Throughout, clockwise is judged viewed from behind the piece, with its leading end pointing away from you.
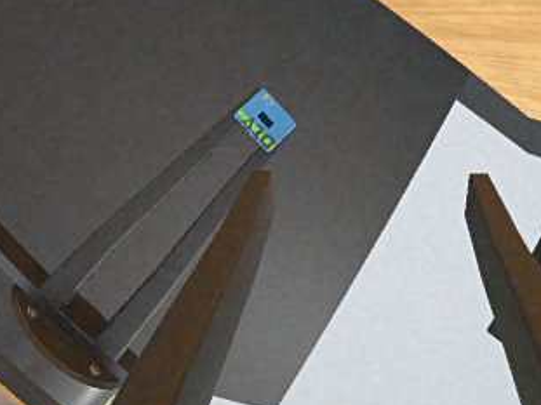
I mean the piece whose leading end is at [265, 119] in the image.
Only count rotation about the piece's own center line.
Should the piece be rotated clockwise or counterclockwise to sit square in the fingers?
clockwise
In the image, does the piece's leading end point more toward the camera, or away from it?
toward
